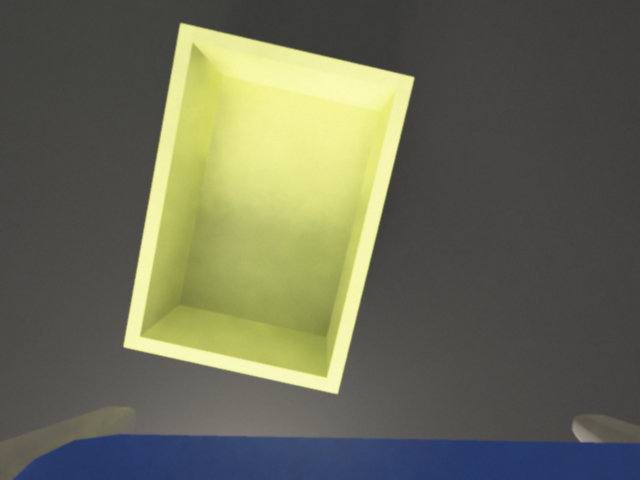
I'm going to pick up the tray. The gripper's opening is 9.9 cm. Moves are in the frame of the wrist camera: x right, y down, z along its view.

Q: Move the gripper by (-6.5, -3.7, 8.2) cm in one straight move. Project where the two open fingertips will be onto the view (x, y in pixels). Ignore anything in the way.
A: (64, 247) and (300, 250)

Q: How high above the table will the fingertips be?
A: -1.6 cm

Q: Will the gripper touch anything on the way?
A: Yes

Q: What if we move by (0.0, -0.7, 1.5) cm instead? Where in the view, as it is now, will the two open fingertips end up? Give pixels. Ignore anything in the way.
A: (160, 365) and (538, 371)

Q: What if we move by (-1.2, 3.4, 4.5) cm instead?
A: (157, 463) and (454, 468)
